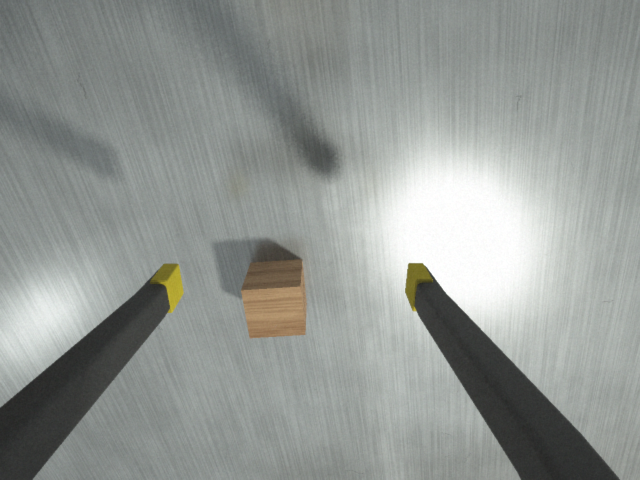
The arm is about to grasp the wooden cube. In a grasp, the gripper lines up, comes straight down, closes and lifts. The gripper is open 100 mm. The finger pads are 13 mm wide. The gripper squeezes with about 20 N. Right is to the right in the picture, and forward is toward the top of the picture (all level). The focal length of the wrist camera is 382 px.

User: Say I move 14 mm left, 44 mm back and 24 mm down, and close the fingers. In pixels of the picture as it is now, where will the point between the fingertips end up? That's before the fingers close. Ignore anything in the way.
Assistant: (273, 325)

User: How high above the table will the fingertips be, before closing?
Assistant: 43 mm

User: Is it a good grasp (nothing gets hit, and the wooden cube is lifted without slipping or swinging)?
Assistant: No
